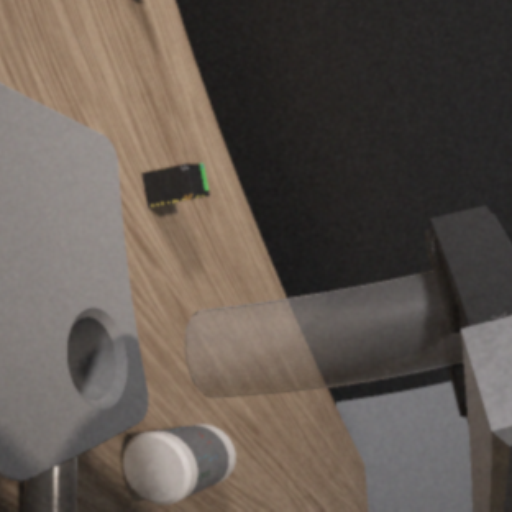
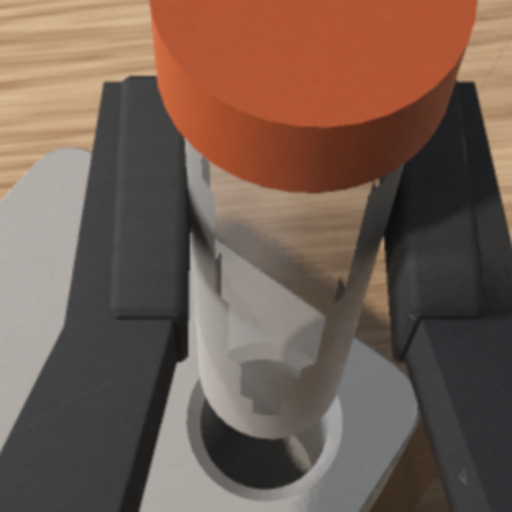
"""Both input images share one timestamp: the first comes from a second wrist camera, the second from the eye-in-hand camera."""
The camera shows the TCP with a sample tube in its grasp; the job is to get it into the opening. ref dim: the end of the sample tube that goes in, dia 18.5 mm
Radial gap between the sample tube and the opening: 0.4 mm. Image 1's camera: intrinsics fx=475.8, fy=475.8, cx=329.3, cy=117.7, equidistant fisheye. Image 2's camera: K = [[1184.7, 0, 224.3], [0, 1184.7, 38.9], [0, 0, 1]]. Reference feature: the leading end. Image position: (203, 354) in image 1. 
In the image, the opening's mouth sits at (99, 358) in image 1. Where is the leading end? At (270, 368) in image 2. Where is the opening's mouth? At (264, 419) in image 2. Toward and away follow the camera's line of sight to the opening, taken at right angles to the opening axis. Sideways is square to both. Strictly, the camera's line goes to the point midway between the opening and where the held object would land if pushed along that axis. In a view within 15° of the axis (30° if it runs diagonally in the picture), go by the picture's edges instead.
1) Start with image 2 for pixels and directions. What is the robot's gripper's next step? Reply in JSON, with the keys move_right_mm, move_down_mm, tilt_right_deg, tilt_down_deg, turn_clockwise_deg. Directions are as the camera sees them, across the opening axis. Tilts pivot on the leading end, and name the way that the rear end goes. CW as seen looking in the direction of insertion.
{"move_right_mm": 0.0, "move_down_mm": 0.0, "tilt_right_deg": 0, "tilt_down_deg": 0, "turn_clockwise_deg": 0}
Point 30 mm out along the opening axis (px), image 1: (221, 352)
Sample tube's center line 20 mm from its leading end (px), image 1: (298, 344)
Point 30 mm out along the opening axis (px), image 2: (271, 358)
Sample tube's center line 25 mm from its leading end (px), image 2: (277, 302)
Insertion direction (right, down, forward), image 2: [0.00, 0.53, 0.85]
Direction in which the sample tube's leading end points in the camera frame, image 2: [0.00, 0.53, 0.85]
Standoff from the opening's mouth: 0.0259 m
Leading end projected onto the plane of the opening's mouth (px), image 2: (264, 419)
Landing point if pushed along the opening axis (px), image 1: (99, 358)

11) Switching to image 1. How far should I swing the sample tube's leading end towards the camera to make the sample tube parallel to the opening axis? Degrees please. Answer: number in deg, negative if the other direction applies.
0

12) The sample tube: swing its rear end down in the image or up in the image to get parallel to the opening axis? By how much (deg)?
0 degrees

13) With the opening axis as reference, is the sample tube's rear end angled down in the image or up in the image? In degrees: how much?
0 degrees
